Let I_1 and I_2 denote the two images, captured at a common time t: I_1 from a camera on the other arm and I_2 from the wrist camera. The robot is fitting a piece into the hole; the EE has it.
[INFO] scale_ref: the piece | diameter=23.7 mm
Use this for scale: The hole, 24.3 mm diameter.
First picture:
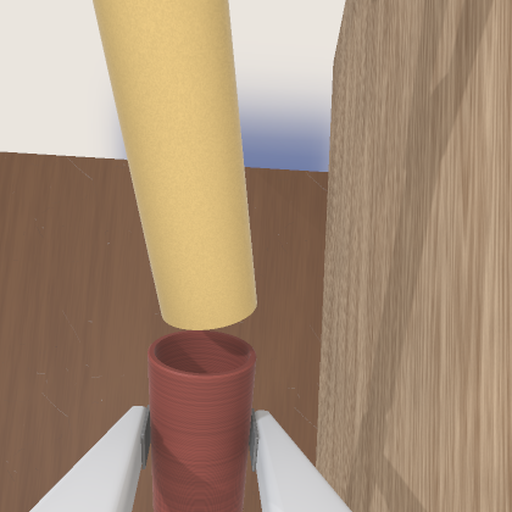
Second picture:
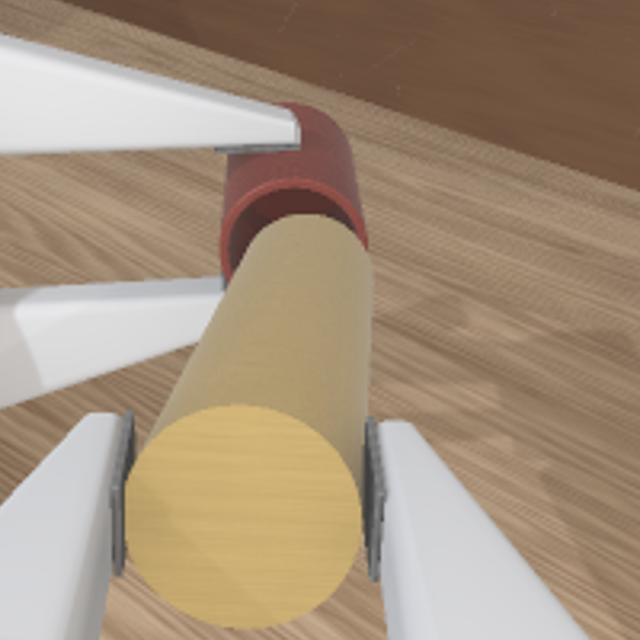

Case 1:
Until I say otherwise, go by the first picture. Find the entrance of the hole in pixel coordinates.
x=202, y=351
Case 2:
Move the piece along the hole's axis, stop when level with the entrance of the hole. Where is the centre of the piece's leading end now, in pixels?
x=208, y=347
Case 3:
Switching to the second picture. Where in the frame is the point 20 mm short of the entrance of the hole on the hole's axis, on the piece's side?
x=296, y=293
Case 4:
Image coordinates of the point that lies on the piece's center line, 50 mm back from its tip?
x=287, y=352
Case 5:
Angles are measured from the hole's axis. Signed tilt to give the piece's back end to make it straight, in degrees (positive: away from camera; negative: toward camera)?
+10°
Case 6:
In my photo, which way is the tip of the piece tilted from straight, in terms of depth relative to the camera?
Away from the camera
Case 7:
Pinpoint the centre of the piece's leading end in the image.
x=307, y=280
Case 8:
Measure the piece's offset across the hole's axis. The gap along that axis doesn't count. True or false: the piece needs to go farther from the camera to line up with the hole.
False
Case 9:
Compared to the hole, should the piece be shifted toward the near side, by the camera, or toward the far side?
Toward the near side, 1.4 mm.
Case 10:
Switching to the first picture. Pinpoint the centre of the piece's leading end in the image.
x=209, y=307
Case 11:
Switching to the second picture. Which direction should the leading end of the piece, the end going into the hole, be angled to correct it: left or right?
left
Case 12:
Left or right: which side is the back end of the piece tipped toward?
Left
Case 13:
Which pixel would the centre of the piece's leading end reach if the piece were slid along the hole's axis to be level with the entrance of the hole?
x=305, y=258
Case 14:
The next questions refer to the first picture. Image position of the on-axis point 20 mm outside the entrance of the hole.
x=204, y=272
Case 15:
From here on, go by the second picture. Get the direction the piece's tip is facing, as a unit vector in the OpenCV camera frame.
[0.00, -0.32, 0.95]
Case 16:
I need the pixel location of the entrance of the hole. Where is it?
x=294, y=251
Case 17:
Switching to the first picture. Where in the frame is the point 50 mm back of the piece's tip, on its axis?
x=170, y=60
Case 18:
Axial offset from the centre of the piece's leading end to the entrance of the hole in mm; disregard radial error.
11.0 mm
